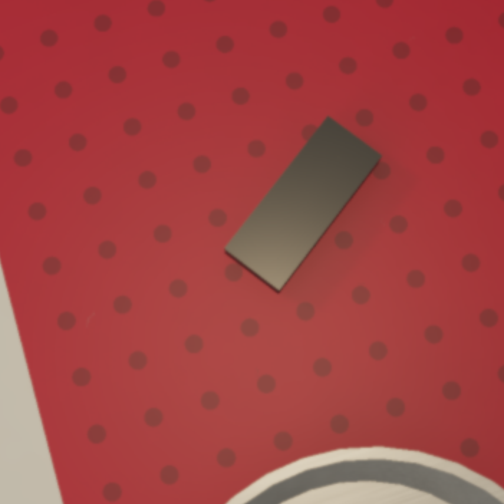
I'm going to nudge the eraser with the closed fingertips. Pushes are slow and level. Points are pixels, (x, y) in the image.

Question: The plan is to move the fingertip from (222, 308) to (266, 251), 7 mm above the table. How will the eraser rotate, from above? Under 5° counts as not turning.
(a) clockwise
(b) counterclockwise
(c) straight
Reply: c
